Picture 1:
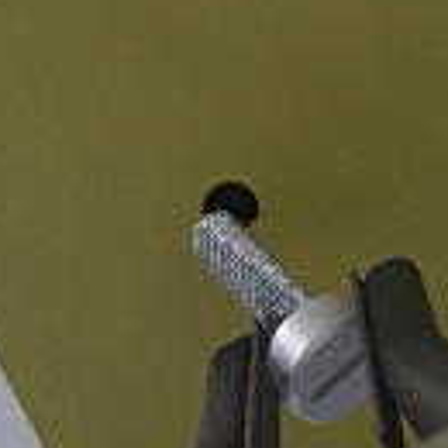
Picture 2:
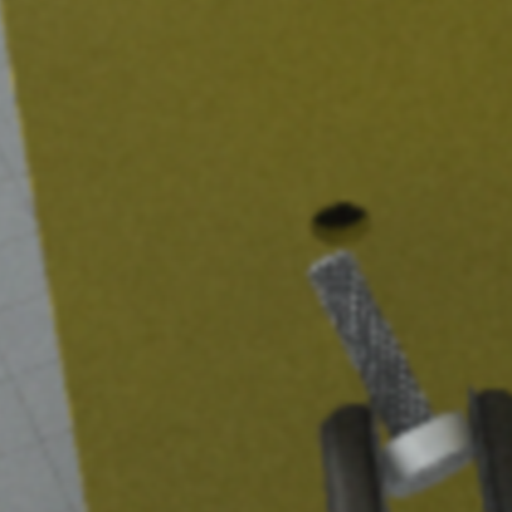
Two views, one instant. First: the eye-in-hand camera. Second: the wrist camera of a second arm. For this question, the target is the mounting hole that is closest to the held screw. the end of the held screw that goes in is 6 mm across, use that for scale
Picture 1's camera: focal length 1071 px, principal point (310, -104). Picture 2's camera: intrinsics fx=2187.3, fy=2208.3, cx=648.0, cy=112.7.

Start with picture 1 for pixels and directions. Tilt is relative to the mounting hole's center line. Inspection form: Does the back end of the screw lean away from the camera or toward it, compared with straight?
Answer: The back end leans 8.4° away from the camera.
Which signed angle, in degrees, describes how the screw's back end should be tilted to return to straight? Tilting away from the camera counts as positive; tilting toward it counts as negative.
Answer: -8.4°
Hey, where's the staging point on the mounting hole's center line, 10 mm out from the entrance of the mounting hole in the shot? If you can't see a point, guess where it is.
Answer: (225, 237)
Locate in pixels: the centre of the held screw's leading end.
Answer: (213, 233)
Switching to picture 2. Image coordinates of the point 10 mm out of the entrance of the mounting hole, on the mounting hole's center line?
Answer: (349, 286)
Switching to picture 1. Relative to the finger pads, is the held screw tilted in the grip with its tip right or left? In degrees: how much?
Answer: 20.4 degrees left
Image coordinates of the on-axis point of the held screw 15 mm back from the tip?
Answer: (276, 303)
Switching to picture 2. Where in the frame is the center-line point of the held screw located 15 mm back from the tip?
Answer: (386, 376)
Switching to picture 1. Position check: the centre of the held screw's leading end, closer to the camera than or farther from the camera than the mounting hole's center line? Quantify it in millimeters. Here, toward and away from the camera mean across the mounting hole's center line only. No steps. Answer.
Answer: 1.2 mm farther
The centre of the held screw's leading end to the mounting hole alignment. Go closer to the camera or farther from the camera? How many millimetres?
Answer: 1.2 mm closer
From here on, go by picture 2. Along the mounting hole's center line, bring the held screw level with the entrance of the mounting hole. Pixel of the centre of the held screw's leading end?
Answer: (325, 226)
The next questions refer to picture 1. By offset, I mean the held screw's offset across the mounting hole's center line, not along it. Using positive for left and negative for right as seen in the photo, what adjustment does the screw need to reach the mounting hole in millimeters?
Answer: -1.5 mm
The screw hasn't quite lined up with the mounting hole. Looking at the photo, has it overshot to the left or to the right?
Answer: It has overshot to the left.
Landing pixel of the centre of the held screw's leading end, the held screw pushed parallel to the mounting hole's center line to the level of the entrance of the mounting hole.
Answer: (216, 217)
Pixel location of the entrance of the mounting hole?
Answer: (230, 210)
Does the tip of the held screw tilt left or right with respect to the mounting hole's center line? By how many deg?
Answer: 33.0 degrees left
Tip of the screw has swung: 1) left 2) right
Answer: 1
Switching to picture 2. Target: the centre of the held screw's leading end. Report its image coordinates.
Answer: (329, 262)
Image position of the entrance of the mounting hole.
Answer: (341, 224)
